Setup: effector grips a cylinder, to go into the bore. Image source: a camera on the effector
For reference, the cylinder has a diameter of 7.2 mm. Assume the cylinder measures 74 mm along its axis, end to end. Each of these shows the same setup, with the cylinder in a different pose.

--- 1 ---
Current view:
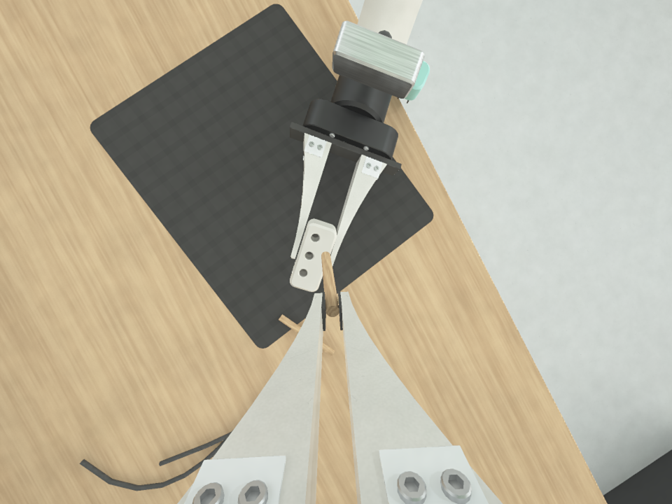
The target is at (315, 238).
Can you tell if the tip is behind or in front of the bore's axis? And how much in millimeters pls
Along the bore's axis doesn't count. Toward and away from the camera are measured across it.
behind, 6 mm

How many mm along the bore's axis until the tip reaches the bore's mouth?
Unclear at this size: about 13 to 38 mm. A closer look would help.

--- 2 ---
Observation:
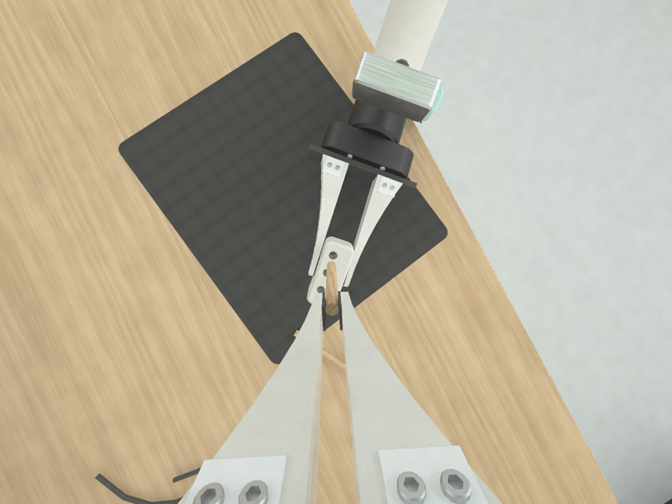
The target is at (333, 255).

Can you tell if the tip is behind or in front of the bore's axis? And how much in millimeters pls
in front, 1 mm

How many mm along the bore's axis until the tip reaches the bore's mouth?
Unclear at this size: about 12 to 37 mm. A closer look would help.

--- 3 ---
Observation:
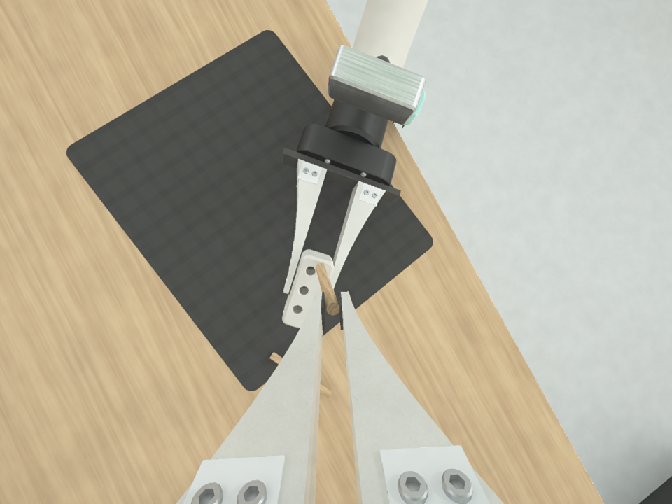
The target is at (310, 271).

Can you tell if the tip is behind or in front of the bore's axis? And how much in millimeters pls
in front, 4 mm

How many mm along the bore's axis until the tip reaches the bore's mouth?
Unclear at this size: about 0 to 10 mm. A closer look would help.
